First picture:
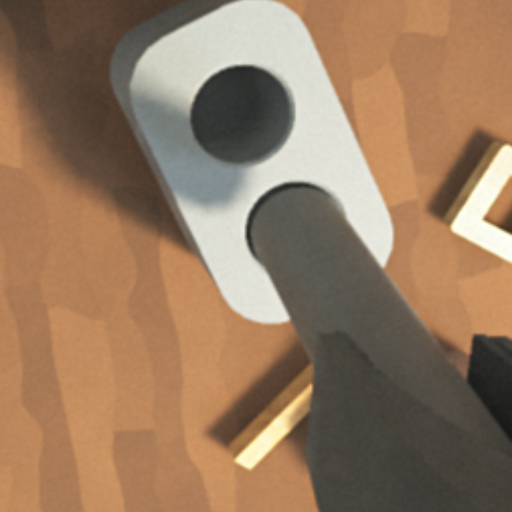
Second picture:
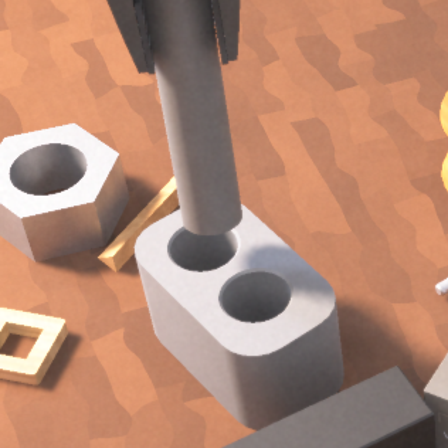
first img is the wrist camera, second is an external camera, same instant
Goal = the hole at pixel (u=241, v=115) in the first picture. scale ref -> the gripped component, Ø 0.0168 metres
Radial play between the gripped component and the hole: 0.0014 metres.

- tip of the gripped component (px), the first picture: (297, 229)
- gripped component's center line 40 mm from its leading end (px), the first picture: (365, 342)
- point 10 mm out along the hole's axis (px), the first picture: (254, 123)
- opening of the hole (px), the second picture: (256, 295)
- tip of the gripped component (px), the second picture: (212, 217)
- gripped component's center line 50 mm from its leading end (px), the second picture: (187, 64)
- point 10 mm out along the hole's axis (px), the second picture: (252, 271)
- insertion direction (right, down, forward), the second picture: [-0.04, 0.67, 0.74]
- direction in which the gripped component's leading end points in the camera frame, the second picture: [-0.01, 0.78, 0.62]
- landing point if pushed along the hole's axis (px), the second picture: (219, 252)
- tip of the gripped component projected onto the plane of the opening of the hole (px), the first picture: (275, 210)
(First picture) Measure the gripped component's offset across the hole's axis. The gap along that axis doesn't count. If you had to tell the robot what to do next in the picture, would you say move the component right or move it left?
I'd say move it left.
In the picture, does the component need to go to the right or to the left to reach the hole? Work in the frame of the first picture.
It needs to go to the left.
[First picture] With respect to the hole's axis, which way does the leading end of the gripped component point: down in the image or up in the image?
up
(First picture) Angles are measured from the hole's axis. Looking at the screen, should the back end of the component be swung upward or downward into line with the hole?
upward
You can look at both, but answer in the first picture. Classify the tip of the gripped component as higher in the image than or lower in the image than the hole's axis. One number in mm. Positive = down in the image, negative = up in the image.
19.0
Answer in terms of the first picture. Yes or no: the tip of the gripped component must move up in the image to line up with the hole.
yes
